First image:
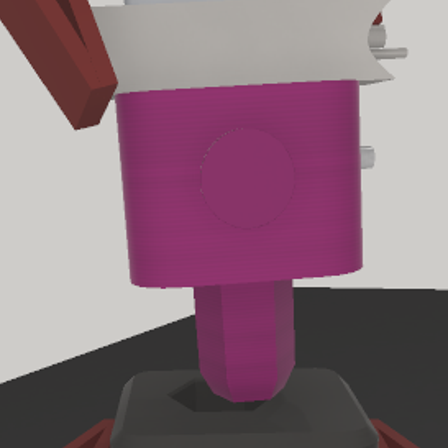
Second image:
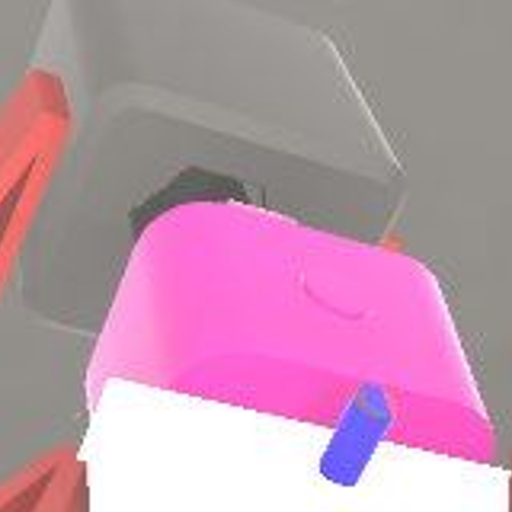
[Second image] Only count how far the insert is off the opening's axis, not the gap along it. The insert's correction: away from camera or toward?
Toward the camera.
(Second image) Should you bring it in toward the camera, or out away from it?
In toward the camera
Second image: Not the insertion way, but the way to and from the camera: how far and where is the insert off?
3 mm too far from the camera
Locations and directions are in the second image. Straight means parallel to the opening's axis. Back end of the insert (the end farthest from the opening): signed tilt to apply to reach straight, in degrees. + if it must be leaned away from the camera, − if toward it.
2°
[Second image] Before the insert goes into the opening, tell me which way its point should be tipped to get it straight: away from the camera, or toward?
Toward
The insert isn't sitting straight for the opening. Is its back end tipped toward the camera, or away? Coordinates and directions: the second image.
Toward
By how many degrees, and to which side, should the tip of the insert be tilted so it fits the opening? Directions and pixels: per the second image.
3° to the left
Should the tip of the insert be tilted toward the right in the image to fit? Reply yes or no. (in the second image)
no
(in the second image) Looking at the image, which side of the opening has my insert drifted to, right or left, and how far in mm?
Right, 4 mm
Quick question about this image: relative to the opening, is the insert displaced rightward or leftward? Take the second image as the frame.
It's displaced rightward.
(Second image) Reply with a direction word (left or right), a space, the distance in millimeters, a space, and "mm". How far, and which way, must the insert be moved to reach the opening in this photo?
left 4 mm
